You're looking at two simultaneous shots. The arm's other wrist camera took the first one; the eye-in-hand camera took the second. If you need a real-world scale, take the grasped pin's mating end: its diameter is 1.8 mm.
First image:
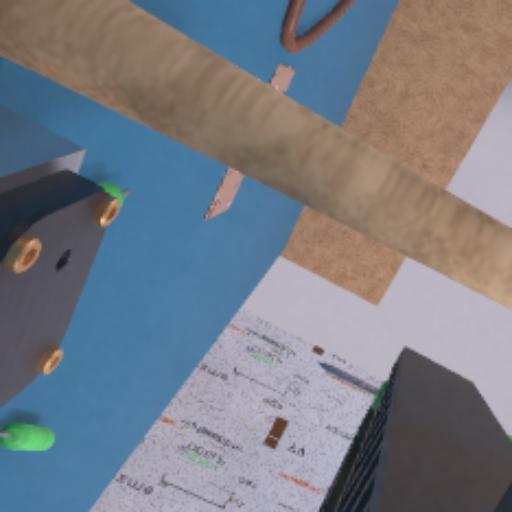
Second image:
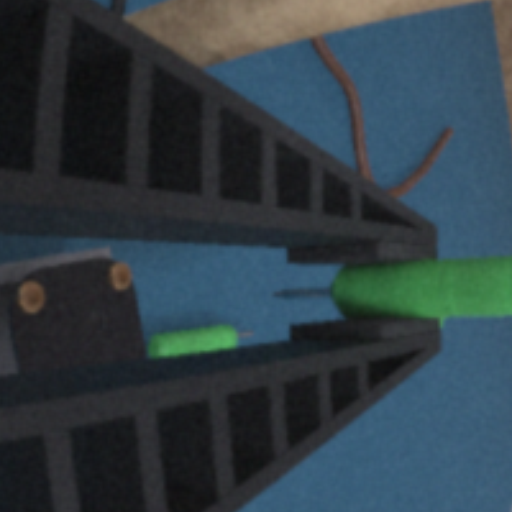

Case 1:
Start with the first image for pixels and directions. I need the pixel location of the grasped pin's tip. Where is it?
(317, 362)

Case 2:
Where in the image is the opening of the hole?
(64, 260)

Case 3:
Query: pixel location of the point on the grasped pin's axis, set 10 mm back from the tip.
(360, 384)

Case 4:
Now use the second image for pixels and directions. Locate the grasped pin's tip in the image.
(272, 294)

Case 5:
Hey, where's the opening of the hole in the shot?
(97, 321)

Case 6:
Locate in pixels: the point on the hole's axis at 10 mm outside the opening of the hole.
(123, 321)

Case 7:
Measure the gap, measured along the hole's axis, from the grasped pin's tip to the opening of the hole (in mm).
53

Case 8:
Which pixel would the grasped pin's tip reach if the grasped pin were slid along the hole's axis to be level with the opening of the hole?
(92, 301)

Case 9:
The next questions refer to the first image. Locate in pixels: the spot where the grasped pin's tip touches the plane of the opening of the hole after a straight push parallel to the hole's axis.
(70, 240)

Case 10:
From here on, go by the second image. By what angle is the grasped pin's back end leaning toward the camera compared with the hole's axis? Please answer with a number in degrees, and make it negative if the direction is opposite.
1

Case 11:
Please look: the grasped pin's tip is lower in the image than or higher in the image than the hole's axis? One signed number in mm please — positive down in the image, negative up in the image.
-5

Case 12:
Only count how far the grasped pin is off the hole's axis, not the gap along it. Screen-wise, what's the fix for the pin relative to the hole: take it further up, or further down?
Take it further down on the screen.

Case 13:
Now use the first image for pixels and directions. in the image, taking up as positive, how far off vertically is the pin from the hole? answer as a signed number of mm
+4 mm

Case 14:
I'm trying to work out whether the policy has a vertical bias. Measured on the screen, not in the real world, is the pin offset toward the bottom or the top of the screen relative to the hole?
Top

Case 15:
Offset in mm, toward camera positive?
3 mm

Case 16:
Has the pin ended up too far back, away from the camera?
No
